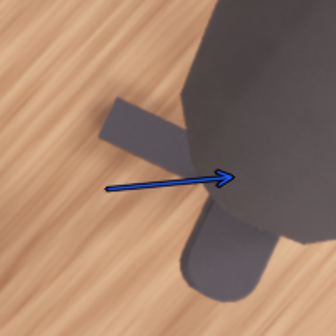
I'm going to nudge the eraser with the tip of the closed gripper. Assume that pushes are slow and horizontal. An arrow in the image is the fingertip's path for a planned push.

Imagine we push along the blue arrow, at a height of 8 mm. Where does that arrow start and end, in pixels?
From (107, 189) to (231, 177)

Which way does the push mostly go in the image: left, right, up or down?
right

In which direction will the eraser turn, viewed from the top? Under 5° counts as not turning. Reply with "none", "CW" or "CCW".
CCW
